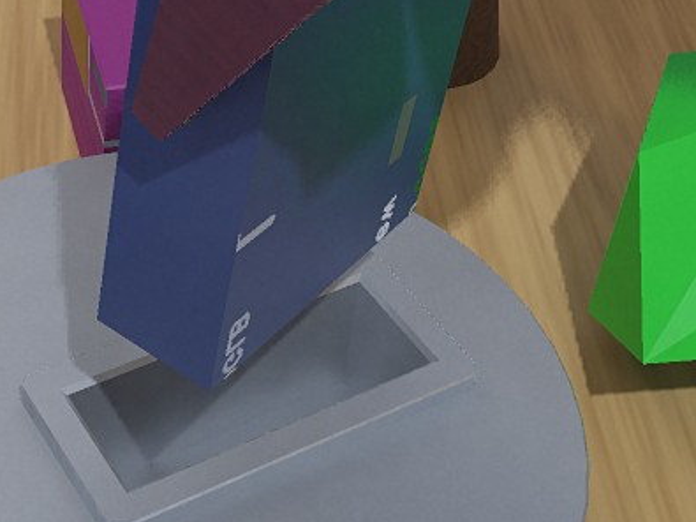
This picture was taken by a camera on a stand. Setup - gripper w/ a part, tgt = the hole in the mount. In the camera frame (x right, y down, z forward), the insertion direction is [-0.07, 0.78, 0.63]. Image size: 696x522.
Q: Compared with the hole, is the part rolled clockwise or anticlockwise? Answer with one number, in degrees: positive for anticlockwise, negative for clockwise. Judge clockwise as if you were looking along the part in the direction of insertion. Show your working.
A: Across its lower end, its midline runs from x=216, y=236 to x=314, y=295
Matched to the hole, that would run from x=233, y=228 to x=297, y=305
So it's rolled about 23° anticlockwise
Final answer: 23
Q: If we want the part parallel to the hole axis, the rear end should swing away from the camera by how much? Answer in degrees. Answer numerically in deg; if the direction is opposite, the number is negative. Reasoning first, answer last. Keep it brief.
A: Lower end at x=264, y=265
30 mm back along its center line: x=294, y=118
If it were straight, that would be at x=279, y=122
The difference has a component of 6.2 px further from the camera
At about 4.17 px/mm, that's 6.2 / 4.17 = 1.5 mm
Its rear end leans asin(1.5 / 30) = 3° that way, so its lower end points nearer to the camera
Final answer: -3
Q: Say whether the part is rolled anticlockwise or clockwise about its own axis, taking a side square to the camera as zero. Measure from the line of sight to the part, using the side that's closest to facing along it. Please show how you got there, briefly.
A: Across its lower end, its midline runs from x=216, y=236 to x=314, y=295
Square to the camera, that would run from x=204, y=253 to x=324, y=278
So it's rolled about 28° clockwise
Final answer: clockwise
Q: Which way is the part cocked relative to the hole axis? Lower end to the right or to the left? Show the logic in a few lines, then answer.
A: Lower end at x=264, y=265
30 mm back along its center line: x=294, y=118
If it were straight, that would be at x=279, y=122
The difference has a component of 14.2 px to the right
At about 6.62 px/mm, that's 14.2 / 6.62 = 2.1 mm
Its rear end leans asin(2.1 / 30) = 4° that way, so its lower end points to the left
Final answer: left
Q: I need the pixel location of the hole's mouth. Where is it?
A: x=253, y=374
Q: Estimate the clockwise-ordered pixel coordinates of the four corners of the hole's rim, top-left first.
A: x=67, y=391, x=359, y=277, x=431, y=358, x=129, y=486
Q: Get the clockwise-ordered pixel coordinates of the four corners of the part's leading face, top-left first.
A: x=102, y=325, x=313, y=160, x=407, y=213, x=205, y=392
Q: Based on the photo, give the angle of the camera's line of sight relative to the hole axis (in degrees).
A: 42 degrees
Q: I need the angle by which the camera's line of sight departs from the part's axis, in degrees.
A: 49 degrees
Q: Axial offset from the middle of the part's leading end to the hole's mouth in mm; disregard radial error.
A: 26.1 mm
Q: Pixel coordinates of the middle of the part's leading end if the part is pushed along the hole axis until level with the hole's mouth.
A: x=252, y=374
